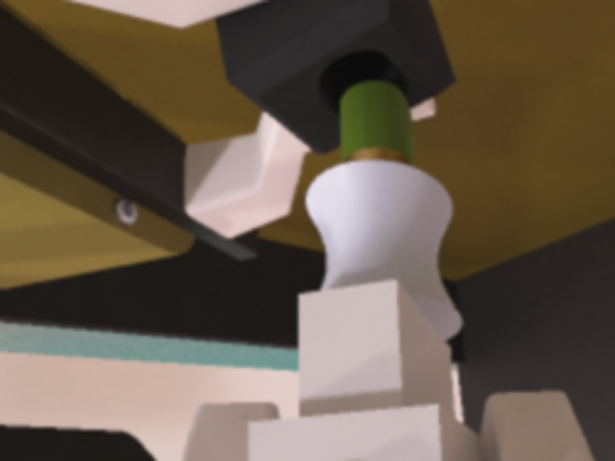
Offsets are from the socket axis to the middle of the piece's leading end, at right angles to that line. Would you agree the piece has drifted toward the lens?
No
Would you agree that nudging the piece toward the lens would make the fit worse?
No
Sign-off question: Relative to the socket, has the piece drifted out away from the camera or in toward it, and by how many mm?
Out away from the camera, 3.3 mm
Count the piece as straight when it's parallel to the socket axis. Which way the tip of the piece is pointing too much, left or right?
It points too much to the right.
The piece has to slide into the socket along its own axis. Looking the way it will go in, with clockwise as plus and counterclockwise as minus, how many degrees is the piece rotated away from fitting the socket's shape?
+9°
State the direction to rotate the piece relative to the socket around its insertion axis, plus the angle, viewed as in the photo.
counterclockwise, 9°
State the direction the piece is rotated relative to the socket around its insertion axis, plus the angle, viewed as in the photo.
clockwise, 9°
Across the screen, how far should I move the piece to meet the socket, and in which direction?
0.9 mm to the left
